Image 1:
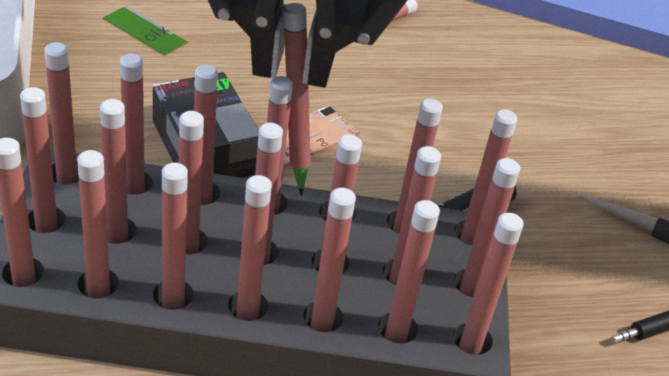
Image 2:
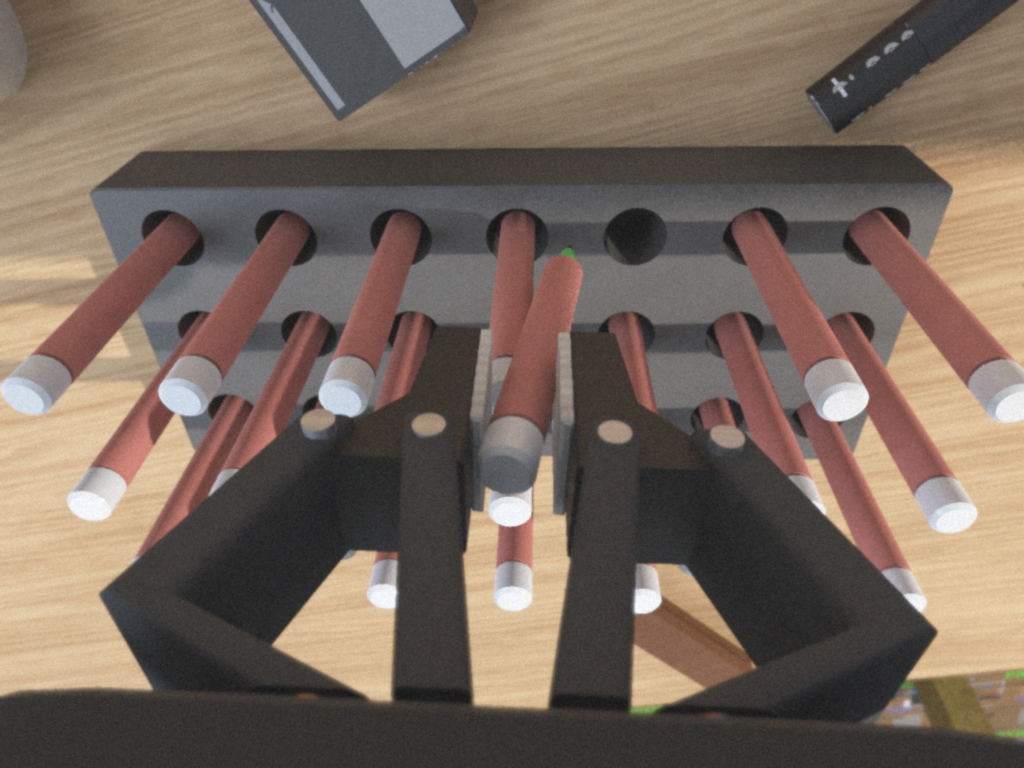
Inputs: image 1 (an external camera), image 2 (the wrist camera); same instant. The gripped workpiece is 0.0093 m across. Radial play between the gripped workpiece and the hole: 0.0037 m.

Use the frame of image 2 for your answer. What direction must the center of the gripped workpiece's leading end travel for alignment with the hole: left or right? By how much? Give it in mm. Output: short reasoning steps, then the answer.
Leading end at (570, 246), hole at (635, 237)
Gap along the axis ≈ 6.8 mm
Pushed straight in, it lands at (569, 235)
Its miss has a component of 64.6 px left
Scale that way ≈ 3.83 px/mm
Offset = 64.6 / 3.83 = 16.9 mm
=> 16.9 mm right

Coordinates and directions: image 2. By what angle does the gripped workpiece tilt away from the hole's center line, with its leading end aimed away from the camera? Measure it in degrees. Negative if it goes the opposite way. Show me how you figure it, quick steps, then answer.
Leading end at (570, 246)
50 mm back along its center line: (544, 336)
If it were straight, that would be at (577, 361)
The difference has a component of 27.1 px towards the camera
At about 4.13 px/mm, that's 27.1 / 4.13 = 6.6 mm
Its tail end leans asin(6.6 / 50) = 8° that way, so its leading end points away from the camera
=> 8

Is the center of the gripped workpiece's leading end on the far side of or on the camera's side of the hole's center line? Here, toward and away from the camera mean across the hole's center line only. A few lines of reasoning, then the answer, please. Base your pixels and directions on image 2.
Image 2: leading end at (570, 246), hole at (635, 237)
Image 1: leading end at (301, 195), hole at (337, 212)
Let g be the gap along the axis, d the offset away from image 2's camera, and s the offset to the right in image 2
s ≈ -16.9 mm
In image 2 it looks -1.9 mm out along the axis: 0.45 g + 0.89 d + 0.09 s = -1.9
In image 1 it looks 5.1 mm out along the axis: 0.72 g - 0.68 d + 0.14 s = 5.1
Solving: g = 6.7 mm, d = -3.8 mm
=> camera's side

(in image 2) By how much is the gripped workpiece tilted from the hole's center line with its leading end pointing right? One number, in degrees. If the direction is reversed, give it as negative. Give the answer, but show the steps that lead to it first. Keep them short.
Leading end at (570, 246)
50 mm back along its center line: (544, 336)
If it were straight, that would be at (577, 361)
The difference has a component of 27.8 px left
At about 5.01 px/mm, that's 27.8 / 5.01 = 5.5 mm
Its tail end leans asin(5.5 / 50) = 6° that way, so its leading end points right
=> 6

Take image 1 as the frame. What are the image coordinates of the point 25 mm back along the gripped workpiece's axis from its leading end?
(299, 149)

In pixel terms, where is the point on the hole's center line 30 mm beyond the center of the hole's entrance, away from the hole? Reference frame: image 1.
(345, 163)

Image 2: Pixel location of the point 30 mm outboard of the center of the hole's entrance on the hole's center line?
(648, 295)

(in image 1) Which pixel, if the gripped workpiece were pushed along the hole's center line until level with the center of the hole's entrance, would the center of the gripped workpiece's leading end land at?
(300, 205)
